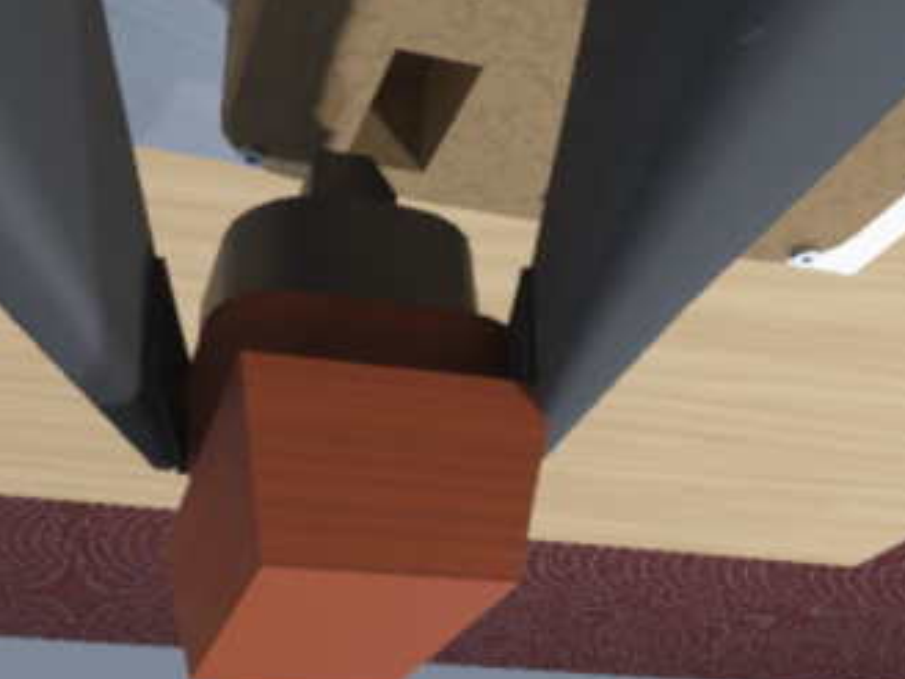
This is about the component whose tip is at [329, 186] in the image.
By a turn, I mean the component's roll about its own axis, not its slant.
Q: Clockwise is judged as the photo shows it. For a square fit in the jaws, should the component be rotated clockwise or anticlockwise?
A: anticlockwise
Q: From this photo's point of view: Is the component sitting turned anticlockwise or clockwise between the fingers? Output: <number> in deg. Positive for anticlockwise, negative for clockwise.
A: -15
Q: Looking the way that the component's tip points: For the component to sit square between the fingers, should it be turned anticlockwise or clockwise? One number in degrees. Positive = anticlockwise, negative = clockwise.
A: 15
